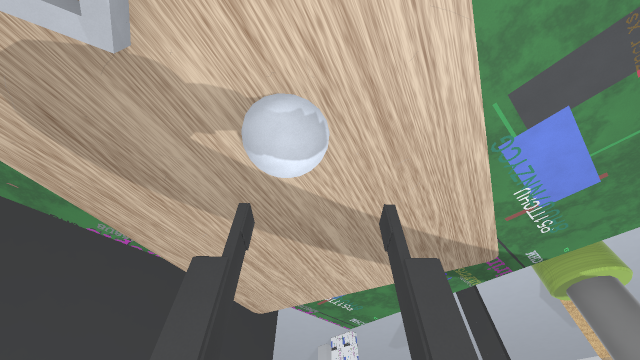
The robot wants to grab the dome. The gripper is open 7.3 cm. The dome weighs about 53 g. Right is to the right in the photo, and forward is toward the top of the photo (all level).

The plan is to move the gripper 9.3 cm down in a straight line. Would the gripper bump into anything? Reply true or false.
true
